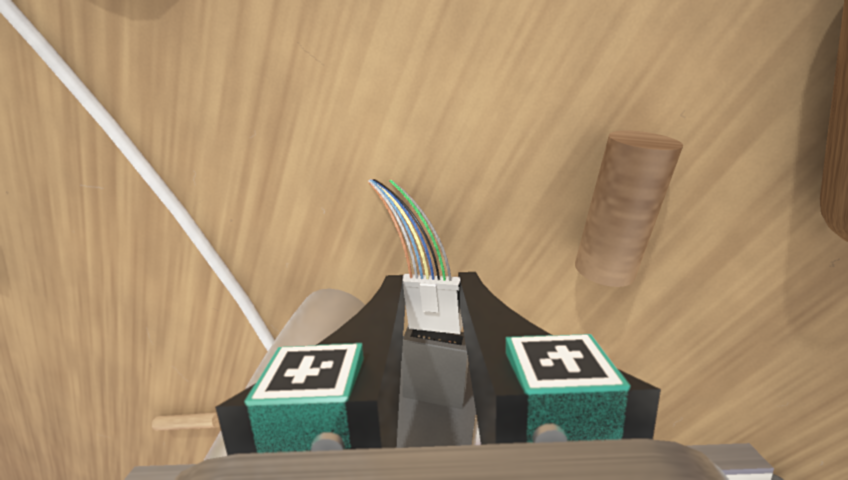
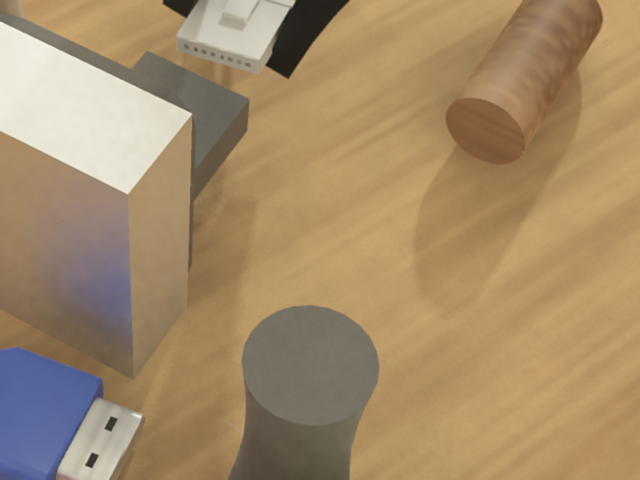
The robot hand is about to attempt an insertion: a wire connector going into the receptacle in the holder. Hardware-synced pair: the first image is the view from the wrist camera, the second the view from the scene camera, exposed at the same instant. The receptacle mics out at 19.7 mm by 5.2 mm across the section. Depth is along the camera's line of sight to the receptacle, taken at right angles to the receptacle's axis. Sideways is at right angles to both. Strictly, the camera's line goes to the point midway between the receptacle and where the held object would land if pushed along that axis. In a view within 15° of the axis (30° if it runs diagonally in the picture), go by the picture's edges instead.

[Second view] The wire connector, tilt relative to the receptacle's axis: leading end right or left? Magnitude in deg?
5.4° right

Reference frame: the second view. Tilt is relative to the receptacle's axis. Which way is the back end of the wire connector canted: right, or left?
It's canted left.

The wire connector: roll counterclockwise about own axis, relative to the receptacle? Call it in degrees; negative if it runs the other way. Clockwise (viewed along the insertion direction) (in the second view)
-4.0

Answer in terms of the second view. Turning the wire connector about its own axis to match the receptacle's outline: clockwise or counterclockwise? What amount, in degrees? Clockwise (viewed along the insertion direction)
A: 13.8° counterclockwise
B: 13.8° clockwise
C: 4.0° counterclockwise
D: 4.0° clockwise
C

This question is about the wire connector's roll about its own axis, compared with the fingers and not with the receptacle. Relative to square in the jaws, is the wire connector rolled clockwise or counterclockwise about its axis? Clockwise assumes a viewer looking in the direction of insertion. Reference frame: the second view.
Clockwise

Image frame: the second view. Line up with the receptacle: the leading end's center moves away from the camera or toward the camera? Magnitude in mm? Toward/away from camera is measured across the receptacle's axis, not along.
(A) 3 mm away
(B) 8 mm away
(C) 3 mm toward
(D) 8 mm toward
A

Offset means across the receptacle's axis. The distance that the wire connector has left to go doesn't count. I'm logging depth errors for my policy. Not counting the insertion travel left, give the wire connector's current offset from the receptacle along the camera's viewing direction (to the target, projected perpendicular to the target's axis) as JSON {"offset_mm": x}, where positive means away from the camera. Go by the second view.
{"offset_mm": -3}

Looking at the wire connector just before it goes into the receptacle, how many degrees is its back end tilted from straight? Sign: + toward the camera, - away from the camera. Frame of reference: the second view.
-6.5°

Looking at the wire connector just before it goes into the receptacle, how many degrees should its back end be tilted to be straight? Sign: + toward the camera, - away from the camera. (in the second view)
+6.5°
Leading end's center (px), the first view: [435, 327]
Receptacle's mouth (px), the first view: [436, 336]
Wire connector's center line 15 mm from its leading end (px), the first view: [431, 292]
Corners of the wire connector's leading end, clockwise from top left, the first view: [412, 321], [462, 326], [459, 334], [409, 328]
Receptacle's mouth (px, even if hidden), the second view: [198, 89]
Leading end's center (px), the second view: [217, 55]
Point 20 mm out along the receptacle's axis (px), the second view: [245, 31]
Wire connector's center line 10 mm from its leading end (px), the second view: [235, 26]
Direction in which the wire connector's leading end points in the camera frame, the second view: [-0.34, 0.71, -0.62]
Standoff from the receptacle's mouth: 7 mm
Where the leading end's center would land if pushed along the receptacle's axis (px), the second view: [198, 78]
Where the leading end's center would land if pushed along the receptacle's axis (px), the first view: [435, 343]
